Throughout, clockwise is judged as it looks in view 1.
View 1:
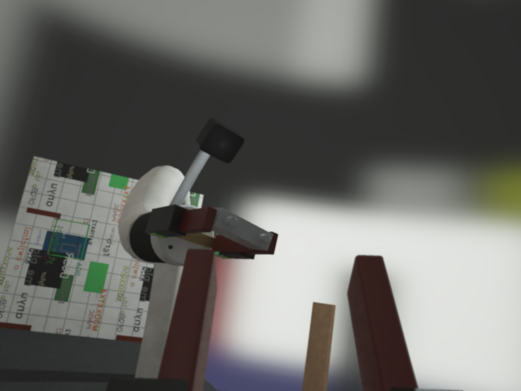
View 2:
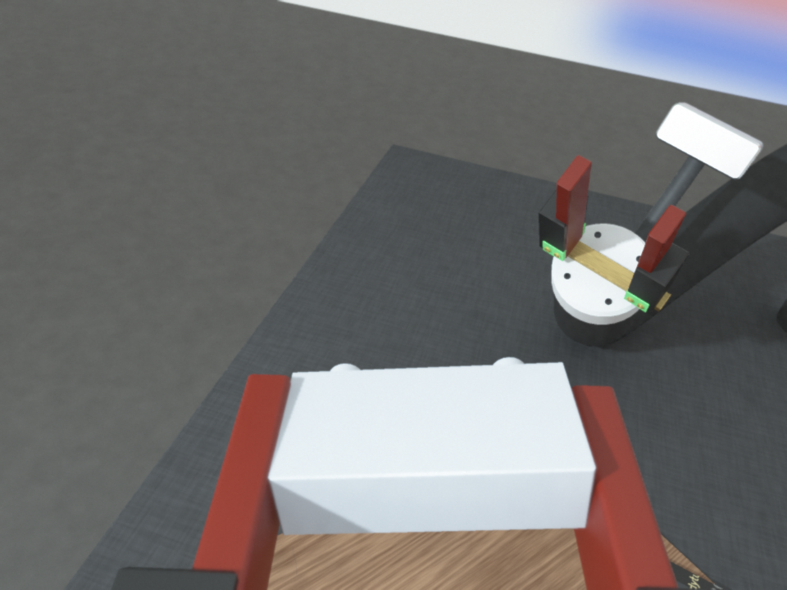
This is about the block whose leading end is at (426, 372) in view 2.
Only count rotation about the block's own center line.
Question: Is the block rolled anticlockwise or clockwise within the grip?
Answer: clockwise
